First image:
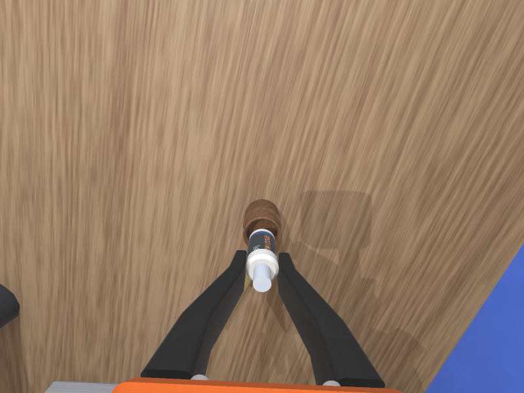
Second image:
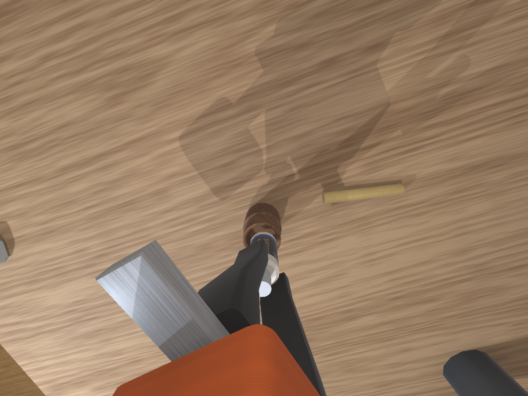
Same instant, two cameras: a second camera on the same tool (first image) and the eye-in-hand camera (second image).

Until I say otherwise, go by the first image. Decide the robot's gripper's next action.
It's lined up and straight, so slide it straight in.
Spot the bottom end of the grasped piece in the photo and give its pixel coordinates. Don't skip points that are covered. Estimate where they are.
(261, 239)
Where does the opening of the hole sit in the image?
(262, 235)
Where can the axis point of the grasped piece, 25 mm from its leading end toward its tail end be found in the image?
(262, 256)
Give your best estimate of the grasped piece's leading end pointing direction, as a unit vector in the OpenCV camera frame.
[0.00, -0.25, 0.97]
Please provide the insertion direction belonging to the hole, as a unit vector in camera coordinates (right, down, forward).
[0.00, -0.25, 0.97]
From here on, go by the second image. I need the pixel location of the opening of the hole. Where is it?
(261, 240)
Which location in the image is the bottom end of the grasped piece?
(263, 242)
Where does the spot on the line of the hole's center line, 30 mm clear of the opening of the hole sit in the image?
(260, 261)
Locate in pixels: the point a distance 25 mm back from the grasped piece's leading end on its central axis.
(262, 260)
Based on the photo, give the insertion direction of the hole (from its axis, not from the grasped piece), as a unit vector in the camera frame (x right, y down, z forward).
[0.01, -0.27, 0.96]
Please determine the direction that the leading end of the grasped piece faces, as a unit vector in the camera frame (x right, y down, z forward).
[0.01, -0.27, 0.96]
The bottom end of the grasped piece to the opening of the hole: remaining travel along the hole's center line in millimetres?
4.6 mm
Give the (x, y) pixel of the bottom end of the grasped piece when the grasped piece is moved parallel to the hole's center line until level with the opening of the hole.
(263, 239)
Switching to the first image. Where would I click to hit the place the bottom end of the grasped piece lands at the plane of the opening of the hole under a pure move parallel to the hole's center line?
(261, 237)
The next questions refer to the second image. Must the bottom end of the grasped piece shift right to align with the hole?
No
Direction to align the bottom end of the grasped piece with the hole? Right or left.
Left
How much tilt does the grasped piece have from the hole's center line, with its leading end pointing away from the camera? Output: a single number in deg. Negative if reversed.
0.1
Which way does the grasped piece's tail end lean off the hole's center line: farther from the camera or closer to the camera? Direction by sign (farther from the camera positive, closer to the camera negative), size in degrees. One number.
-0.1
